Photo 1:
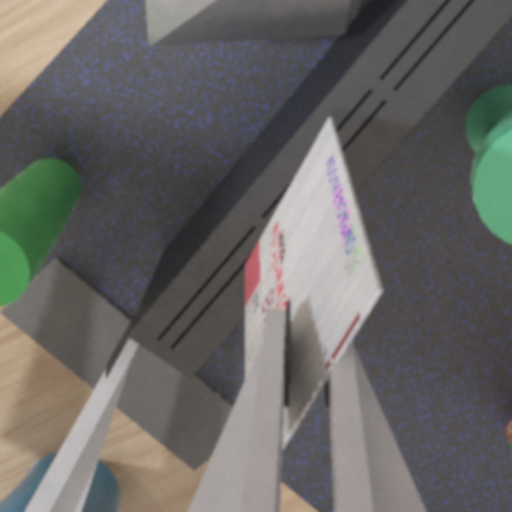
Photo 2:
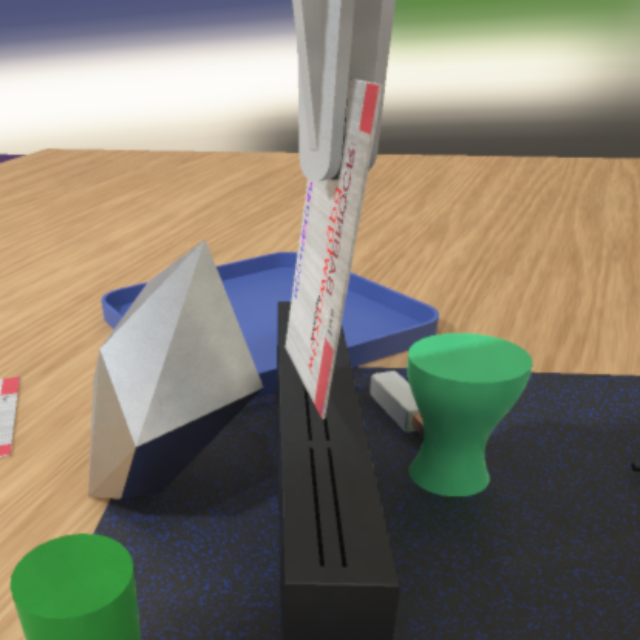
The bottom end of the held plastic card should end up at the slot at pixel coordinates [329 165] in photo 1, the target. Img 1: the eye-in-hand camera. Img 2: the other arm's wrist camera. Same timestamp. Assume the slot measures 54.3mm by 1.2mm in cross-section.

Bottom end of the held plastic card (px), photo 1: (287, 193)
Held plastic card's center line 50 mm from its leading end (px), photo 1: (298, 291)
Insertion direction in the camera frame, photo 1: [0.04, -0.29, 0.96]
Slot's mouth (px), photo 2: (322, 398)
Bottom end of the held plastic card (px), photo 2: (302, 379)
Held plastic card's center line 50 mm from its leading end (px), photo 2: (327, 221)
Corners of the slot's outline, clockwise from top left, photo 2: (316, 365), (319, 365), (329, 438), (325, 438)
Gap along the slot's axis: 12.7 mm
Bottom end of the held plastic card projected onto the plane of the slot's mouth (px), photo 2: (301, 413)
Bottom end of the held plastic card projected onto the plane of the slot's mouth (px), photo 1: (290, 175)

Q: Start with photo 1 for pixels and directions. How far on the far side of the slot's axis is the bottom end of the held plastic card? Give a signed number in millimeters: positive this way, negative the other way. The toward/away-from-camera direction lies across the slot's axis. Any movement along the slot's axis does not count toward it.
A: 4.5

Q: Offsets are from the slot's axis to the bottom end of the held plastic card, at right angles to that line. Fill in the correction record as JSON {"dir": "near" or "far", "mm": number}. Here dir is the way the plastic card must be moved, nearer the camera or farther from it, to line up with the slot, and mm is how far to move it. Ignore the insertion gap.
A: {"dir": "near", "mm": 4.5}

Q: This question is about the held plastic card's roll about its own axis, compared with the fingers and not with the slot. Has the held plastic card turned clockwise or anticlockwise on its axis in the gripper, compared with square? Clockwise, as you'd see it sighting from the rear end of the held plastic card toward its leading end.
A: Clockwise

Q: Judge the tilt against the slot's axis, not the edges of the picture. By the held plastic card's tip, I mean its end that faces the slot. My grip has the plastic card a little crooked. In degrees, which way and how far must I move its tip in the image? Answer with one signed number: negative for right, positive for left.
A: -7°

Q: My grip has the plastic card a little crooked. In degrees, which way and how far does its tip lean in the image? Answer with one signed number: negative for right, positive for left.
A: 7°

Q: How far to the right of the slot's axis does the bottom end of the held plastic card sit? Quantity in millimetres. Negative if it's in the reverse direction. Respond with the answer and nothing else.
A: -11.8

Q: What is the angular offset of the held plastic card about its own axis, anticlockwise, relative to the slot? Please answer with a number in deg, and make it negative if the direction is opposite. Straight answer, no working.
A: 10

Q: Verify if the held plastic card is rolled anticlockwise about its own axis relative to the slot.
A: Yes

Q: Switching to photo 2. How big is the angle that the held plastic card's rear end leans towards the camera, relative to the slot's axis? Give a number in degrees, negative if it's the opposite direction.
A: -3

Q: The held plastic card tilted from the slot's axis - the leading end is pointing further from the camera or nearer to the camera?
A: Nearer
